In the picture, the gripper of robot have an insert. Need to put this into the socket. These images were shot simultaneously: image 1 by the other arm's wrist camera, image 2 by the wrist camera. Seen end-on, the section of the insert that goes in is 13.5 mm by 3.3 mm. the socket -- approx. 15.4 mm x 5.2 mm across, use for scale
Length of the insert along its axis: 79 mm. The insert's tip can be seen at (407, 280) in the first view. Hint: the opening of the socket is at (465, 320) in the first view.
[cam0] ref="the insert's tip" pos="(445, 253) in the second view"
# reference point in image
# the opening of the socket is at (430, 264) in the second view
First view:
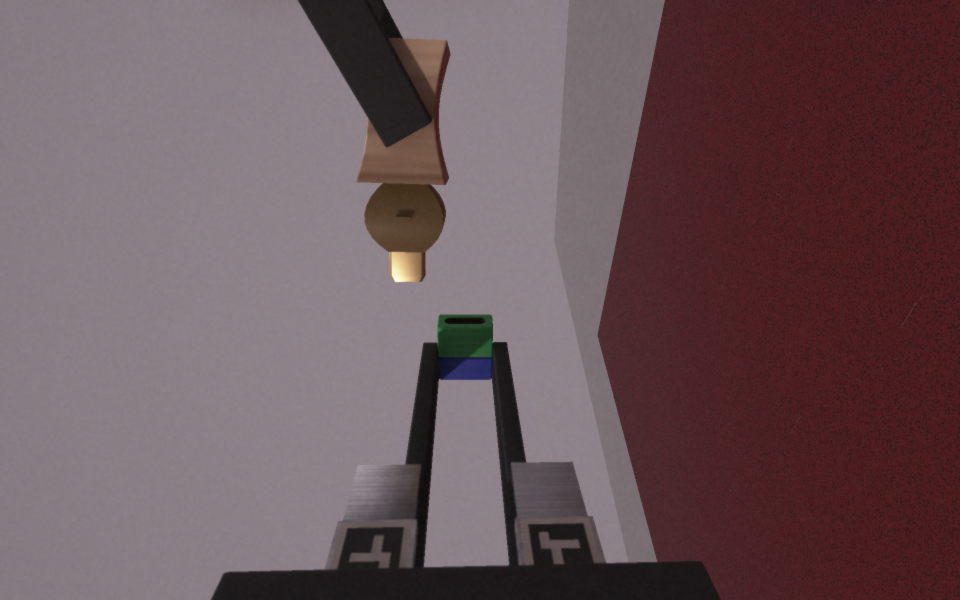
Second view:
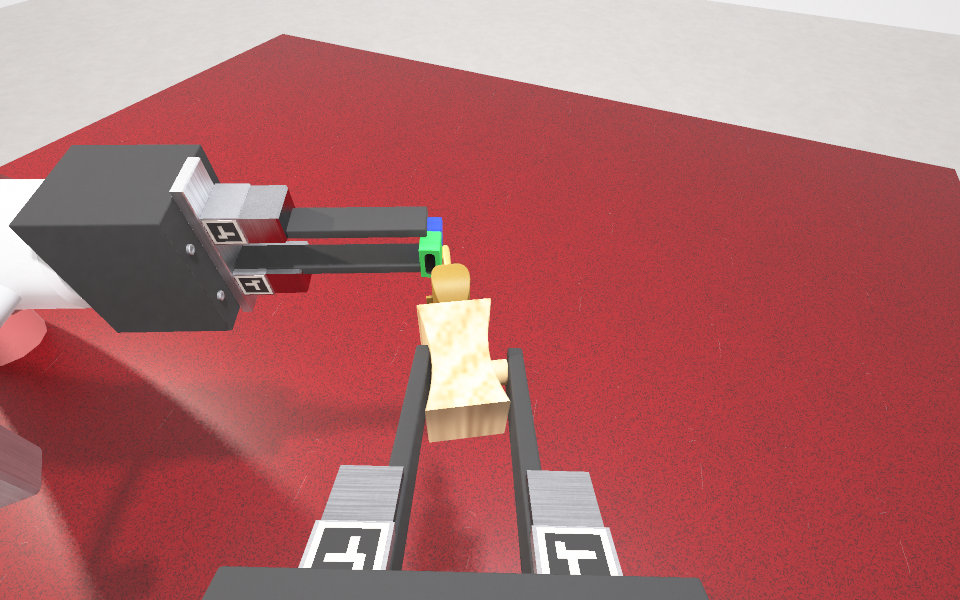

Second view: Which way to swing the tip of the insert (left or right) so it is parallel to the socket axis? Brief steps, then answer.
Tip at (445, 253)
50 mm back along its center line: (458, 350)
If it were straight, that would be at (440, 349)
The difference has a component of 18.2 px right
At about 2.61 px/mm, that's 18.2 / 2.61 = 7.0 mm
Its back end leans asin(7.0 / 50) = 8° that way, so its tip points left
Final answer: right
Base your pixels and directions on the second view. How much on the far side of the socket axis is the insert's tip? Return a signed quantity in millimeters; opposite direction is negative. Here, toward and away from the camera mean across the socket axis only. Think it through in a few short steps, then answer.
The second view: tip at (445, 253), socket at (430, 264)
The first view: tip at (407, 280), socket at (465, 320)
Let g be the gap along the axis, d the offset away from the second view's camera, and s the offset to the right in the second view
s ≈ 6.7 mm
In the second view it looks -5.4 mm out along the axis: 0.75 g + 0.66 d - 0.01 s = -5.4
In the first view it looks -21.5 mm across the axis (right is positive): 1.0 d + 0.1 s = -21.5
Solving: g = 12.4 mm, d = -22.2 mm
Final answer: -22.2
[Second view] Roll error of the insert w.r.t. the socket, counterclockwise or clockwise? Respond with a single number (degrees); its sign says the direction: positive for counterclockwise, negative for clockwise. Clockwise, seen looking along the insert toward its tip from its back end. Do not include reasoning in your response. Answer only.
0
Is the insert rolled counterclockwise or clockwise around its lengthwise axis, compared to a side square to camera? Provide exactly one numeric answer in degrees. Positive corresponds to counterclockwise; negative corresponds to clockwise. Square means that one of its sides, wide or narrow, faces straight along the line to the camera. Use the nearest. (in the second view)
-4
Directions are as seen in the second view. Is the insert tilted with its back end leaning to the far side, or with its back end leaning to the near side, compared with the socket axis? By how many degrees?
1° to the far side
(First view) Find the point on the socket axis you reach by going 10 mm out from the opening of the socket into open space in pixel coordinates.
(464, 296)
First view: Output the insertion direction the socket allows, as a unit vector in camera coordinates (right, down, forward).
[-0.01, 0.89, 0.45]
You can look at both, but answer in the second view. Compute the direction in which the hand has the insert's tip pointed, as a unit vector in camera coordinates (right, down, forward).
[-0.14, -0.80, 0.58]
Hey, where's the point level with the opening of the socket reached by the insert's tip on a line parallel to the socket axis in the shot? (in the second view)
(446, 233)
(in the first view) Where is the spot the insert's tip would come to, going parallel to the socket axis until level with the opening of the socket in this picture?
(409, 310)
